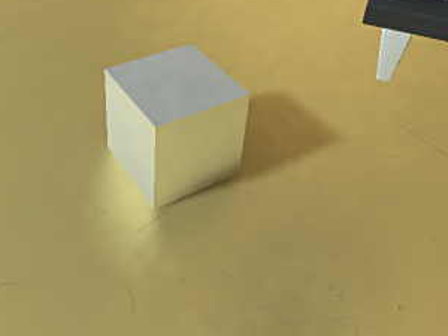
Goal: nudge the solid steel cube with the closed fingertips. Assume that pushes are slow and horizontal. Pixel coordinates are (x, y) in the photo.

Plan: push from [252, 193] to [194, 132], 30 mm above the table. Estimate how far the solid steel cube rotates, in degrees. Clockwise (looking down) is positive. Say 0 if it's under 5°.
0
